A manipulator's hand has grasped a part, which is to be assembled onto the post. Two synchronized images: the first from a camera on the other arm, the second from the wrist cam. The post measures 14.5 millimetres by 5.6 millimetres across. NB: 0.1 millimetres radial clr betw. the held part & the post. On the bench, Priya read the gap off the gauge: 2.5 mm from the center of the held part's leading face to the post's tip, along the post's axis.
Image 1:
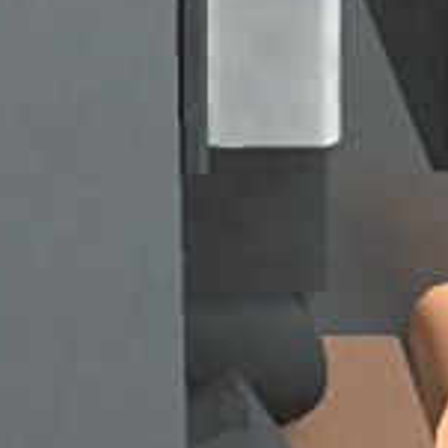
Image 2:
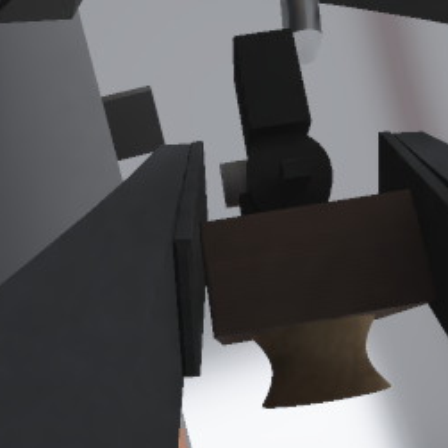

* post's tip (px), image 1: (269, 132)
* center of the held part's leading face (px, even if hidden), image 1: (236, 119)
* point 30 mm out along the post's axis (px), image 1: (270, 411)
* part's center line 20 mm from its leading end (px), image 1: (236, 306)
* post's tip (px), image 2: (303, 48)
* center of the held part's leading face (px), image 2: (260, 56)
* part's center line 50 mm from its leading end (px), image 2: (319, 363)
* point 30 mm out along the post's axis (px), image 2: (319, 215)
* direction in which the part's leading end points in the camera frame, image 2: [-0.16, -0.92, 0.35]
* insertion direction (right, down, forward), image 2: [-0.05, -0.94, 0.35]
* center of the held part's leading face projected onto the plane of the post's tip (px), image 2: (260, 43)
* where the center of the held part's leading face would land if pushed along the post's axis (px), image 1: (235, 97)
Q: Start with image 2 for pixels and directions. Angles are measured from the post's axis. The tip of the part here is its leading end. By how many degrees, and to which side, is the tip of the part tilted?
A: 6° to the left
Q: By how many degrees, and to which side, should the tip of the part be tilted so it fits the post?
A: 6° to the right
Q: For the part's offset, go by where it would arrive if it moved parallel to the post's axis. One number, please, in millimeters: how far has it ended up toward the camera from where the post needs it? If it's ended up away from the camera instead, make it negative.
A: +3.6 mm
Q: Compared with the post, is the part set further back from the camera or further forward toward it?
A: Further forward
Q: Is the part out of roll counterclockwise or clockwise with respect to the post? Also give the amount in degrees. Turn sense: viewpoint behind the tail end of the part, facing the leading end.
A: counterclockwise, 1 degree
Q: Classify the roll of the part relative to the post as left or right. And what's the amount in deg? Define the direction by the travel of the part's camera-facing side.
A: left, 1 degree
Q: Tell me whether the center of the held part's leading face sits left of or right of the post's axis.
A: left
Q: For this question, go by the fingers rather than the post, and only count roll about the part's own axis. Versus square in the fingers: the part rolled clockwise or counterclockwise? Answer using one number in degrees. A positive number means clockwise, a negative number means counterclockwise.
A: 0
